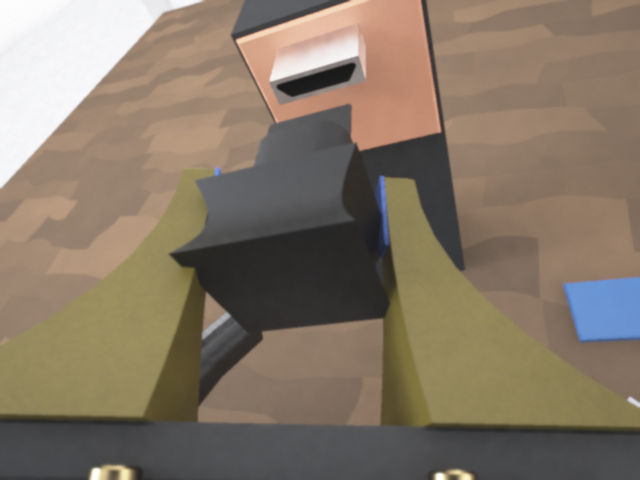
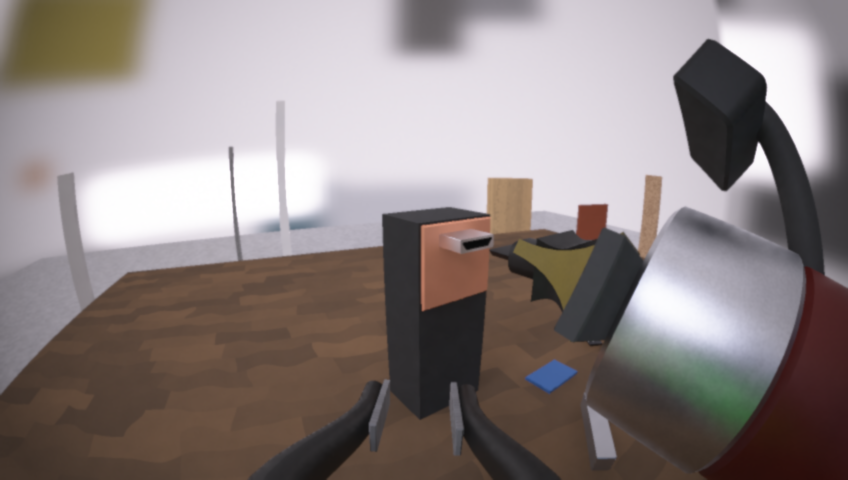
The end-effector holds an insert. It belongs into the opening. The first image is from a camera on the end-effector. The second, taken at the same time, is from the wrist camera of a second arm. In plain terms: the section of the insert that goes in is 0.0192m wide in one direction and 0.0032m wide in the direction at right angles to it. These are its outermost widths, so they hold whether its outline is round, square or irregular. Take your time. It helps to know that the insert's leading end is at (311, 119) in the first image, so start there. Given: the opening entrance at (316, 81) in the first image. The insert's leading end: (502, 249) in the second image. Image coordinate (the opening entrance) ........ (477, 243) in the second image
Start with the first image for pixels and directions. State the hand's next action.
It's lined up and straight, so push it straight in.
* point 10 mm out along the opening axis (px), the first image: (314, 105)
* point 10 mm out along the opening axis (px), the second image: (492, 247)
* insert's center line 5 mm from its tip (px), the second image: (510, 251)
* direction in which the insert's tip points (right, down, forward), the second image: [-0.58, -0.19, 0.79]
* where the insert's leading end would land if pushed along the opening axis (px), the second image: (477, 242)
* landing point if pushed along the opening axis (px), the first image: (316, 79)
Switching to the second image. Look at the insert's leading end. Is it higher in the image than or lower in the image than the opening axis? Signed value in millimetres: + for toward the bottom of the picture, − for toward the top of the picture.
0
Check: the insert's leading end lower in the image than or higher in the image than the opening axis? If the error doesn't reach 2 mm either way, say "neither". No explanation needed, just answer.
neither
